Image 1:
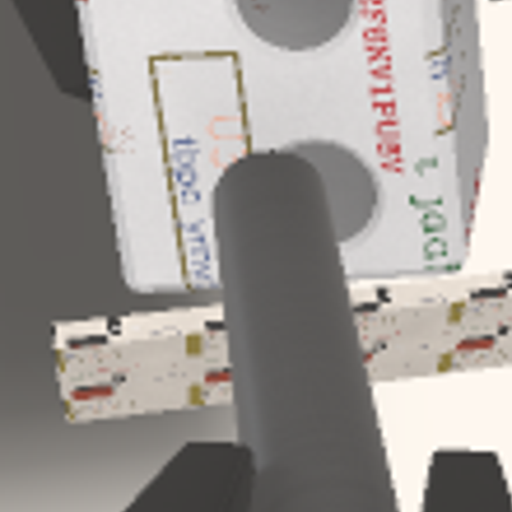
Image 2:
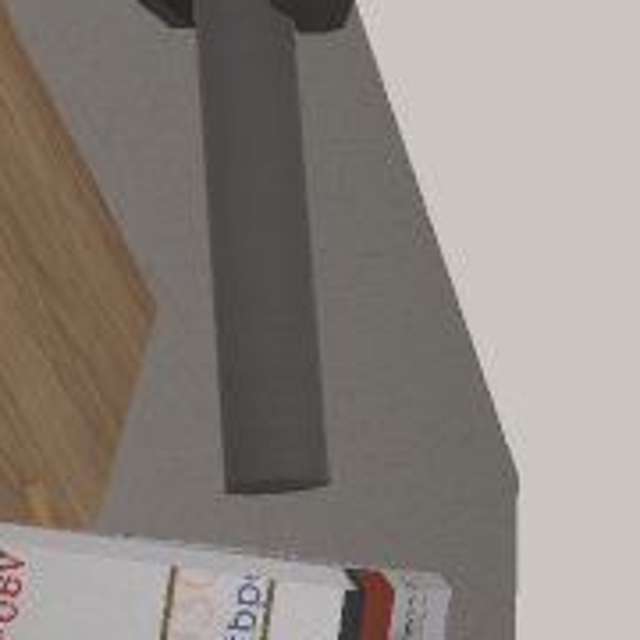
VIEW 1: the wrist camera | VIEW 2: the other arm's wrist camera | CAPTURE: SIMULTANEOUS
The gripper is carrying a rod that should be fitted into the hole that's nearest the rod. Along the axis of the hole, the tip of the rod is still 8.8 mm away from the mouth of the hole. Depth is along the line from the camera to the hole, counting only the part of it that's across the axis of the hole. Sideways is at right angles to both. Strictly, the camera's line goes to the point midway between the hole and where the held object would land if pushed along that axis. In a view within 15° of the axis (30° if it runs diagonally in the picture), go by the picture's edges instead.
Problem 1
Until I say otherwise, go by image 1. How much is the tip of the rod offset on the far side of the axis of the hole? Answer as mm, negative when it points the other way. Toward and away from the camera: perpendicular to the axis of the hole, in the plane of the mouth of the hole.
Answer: -1.5
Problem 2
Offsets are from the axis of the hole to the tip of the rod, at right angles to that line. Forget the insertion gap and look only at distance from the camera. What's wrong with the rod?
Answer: Too close to the camera.
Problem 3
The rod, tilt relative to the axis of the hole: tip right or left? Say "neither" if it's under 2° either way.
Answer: left
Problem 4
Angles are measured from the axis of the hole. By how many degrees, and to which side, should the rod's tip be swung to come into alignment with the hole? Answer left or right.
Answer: 13 degrees, right
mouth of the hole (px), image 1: (318, 197)
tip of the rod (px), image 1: (269, 201)
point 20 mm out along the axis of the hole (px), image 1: (293, 266)
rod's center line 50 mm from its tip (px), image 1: (305, 412)
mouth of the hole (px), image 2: (245, 549)
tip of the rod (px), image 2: (277, 486)
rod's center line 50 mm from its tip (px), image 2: (252, 132)
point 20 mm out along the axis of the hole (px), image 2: (267, 403)
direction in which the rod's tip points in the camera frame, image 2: [0.10, 0.97, -0.20]
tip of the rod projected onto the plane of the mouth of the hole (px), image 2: (268, 552)
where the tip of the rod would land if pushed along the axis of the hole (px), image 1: (281, 173)
